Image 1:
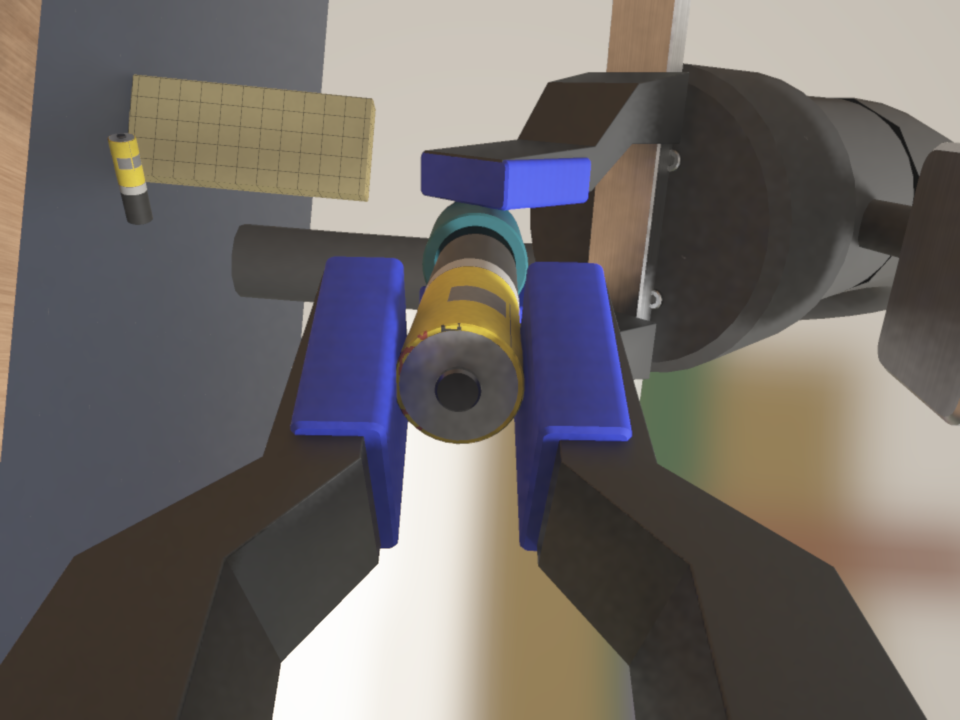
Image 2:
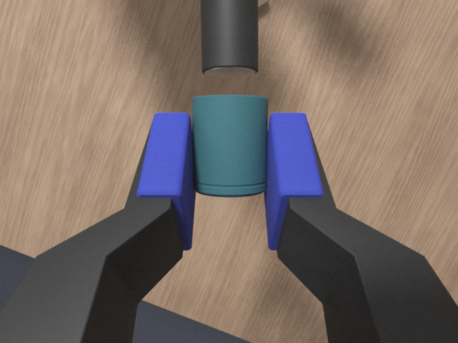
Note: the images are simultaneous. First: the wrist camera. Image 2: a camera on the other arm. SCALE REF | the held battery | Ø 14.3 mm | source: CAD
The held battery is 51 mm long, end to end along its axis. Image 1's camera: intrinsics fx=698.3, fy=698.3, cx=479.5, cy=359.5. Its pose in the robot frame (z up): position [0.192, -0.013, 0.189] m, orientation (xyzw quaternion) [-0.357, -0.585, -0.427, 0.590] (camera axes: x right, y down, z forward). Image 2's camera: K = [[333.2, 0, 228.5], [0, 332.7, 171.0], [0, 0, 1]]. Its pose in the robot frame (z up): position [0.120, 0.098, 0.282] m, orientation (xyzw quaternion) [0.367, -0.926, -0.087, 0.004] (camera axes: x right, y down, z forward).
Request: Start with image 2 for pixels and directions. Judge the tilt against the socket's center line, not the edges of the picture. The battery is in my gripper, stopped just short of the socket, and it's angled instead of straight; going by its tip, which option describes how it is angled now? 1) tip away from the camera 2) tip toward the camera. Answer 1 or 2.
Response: 2
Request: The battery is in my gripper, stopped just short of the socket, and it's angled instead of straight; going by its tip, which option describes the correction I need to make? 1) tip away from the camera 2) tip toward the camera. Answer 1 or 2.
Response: 1
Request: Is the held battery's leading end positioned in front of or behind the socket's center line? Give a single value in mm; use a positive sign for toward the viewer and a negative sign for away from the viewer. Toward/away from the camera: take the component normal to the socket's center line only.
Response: 0.2
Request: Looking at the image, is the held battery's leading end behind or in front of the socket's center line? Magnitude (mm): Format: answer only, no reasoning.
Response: 0.2 mm in front
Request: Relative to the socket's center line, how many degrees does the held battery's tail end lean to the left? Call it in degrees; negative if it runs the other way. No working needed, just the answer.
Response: 1
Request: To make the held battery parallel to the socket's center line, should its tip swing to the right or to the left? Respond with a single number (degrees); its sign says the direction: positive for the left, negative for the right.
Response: 1
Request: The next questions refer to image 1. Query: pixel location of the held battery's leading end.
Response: x=475, y=274
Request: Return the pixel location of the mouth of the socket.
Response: x=475, y=266
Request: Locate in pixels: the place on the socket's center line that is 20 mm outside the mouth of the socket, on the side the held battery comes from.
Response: x=474, y=295
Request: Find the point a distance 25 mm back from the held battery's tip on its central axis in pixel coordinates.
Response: x=469, y=317
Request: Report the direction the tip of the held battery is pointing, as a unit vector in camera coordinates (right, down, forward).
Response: [0.03, -0.36, 0.93]
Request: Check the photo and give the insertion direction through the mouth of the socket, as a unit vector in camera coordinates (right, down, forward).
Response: [0.00, -0.35, 0.94]
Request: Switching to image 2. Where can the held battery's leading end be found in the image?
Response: x=230, y=73
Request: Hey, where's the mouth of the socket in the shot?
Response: x=229, y=98
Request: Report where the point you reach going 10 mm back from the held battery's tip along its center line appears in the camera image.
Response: x=229, y=32
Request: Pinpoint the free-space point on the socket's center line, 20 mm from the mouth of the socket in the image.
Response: x=230, y=15
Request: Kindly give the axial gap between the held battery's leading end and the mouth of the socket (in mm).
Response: 6.2
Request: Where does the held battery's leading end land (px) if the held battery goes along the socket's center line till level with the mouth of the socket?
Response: x=230, y=98
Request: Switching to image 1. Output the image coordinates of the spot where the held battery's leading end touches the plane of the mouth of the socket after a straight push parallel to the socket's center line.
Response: x=475, y=266
